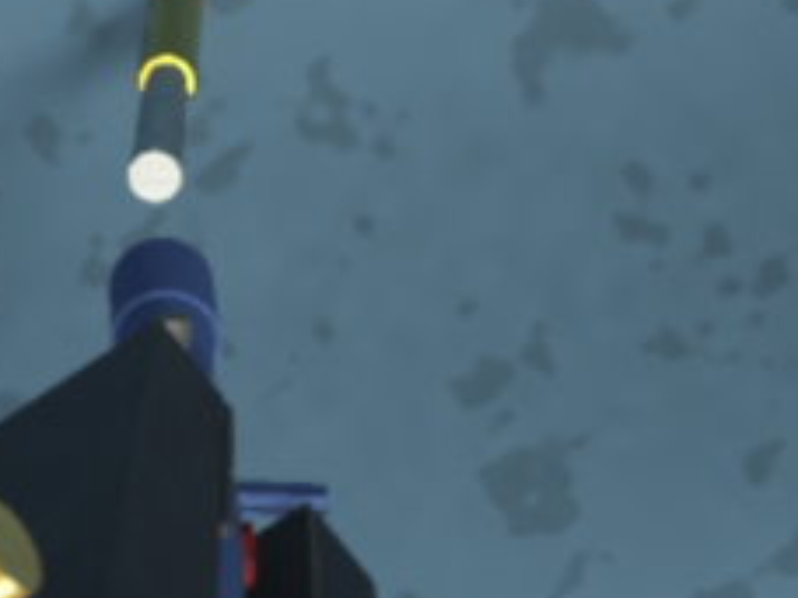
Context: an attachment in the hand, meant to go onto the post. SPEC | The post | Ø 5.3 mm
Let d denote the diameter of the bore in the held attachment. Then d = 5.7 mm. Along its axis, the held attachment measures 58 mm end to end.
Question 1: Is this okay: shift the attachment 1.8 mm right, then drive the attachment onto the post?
No. That move goes the wrong way. Swing the attachment's tail end 4 deg left, pivoting on its leading end. Shift the attachment 1.8 mm left. Then guide it straight on.
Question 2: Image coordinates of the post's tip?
[154, 176]
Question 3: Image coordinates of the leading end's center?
[161, 284]
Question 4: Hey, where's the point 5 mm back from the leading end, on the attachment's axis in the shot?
[162, 307]
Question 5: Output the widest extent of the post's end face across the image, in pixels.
52
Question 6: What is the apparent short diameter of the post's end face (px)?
48
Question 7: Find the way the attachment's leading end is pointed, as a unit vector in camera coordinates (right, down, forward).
[-0.03, -0.33, 0.94]
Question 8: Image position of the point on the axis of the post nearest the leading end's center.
[141, 278]
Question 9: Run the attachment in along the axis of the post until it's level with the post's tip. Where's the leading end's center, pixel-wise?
[171, 181]
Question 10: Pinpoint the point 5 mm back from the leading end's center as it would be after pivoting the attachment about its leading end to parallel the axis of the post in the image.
[158, 308]
